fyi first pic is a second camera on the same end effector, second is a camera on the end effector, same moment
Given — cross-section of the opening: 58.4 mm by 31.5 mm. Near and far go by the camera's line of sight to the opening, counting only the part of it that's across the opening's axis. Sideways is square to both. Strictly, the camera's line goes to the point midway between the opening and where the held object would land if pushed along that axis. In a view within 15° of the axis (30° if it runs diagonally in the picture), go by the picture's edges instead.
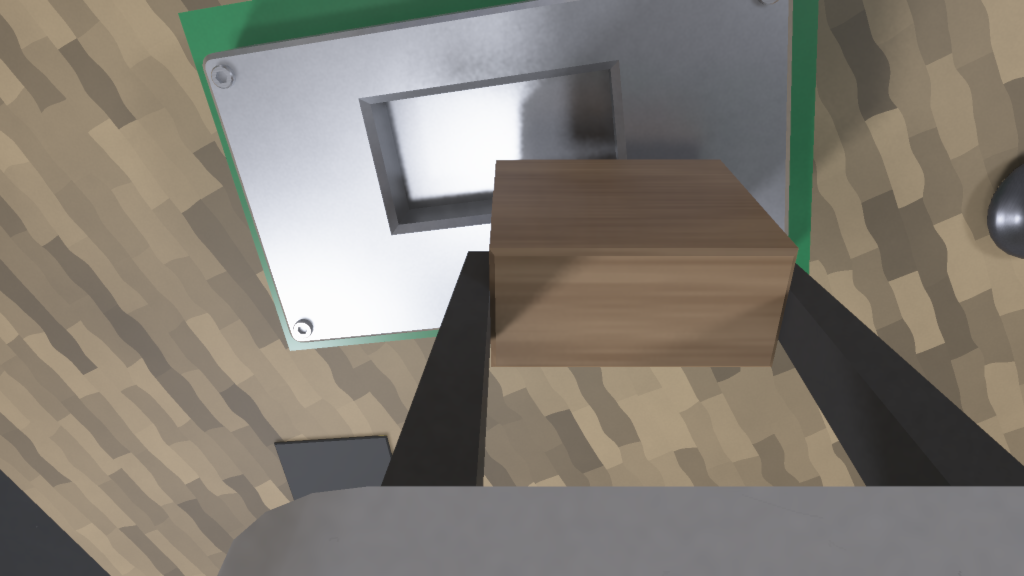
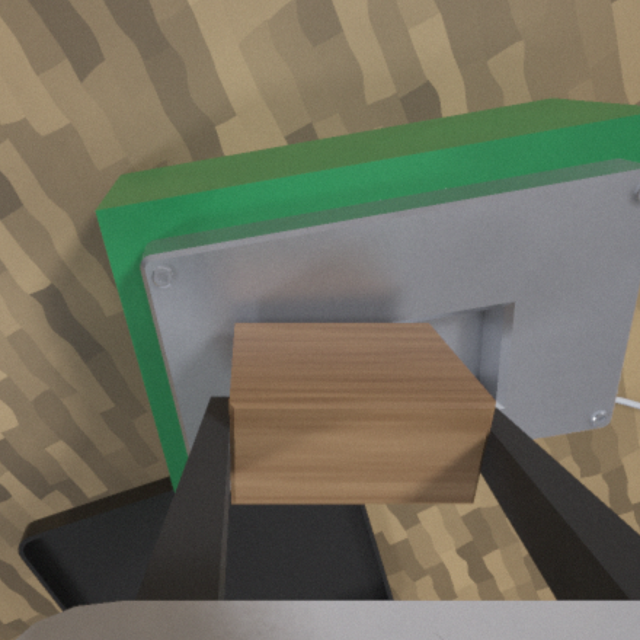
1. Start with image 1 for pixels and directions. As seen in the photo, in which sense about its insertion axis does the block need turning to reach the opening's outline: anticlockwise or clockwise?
anticlockwise

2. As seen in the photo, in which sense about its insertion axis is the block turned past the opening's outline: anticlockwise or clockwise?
clockwise

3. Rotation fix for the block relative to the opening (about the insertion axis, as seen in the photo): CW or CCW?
CCW

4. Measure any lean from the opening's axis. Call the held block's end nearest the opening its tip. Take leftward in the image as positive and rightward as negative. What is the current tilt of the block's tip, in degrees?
5°

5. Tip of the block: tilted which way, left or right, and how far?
5° to the left

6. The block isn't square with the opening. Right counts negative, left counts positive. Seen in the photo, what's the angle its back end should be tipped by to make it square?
5°

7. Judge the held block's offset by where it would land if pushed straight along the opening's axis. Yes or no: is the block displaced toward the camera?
No

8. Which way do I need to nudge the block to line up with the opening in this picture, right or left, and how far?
Left, 27 mm

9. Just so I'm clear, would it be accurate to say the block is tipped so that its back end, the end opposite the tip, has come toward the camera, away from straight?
No

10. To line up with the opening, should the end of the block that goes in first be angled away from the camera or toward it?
away
